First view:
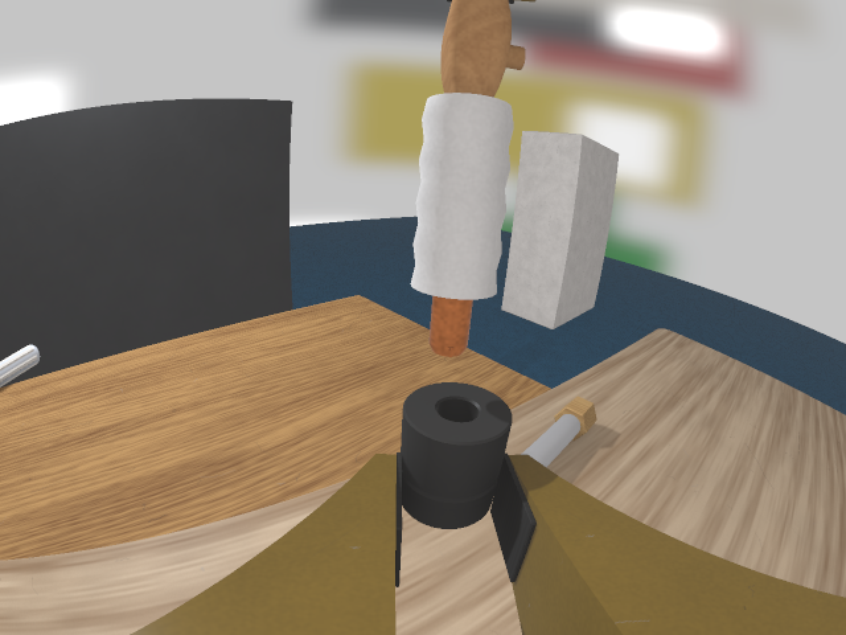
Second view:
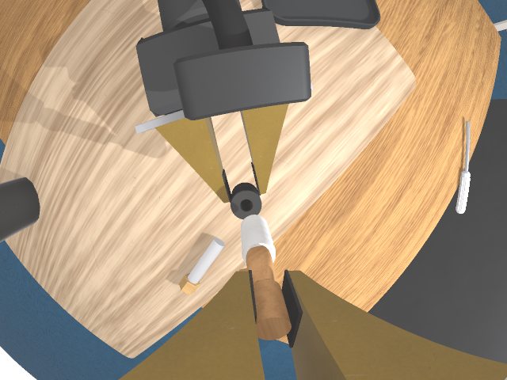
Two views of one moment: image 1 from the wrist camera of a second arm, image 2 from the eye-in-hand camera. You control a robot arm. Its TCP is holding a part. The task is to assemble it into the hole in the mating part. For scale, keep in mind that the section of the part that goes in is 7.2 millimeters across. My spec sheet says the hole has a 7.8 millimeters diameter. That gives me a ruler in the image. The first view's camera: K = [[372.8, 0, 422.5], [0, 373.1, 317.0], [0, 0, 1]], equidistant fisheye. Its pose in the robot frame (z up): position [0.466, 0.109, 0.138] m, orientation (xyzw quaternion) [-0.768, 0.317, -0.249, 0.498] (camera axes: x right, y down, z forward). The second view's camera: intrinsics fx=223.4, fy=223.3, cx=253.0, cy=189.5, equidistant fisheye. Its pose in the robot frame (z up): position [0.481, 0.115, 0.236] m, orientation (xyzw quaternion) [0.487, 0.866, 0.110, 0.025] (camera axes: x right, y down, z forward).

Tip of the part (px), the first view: [447, 349]
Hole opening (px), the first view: [458, 408]
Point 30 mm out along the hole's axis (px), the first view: [478, 242]
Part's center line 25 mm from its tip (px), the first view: [460, 214]
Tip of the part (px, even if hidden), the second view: [252, 219]
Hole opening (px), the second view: [246, 205]
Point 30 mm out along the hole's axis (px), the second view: [248, 224]
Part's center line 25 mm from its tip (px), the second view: [255, 237]
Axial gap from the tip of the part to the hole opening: 8.8 mm
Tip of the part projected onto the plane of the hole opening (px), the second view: [251, 213]
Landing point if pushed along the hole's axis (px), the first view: [443, 389]
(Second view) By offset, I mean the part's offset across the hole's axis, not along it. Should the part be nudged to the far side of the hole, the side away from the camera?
No
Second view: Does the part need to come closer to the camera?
Yes.
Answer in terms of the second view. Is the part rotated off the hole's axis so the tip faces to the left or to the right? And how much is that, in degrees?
0 deg
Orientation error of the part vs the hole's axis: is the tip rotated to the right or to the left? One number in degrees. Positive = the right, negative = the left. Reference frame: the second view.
0
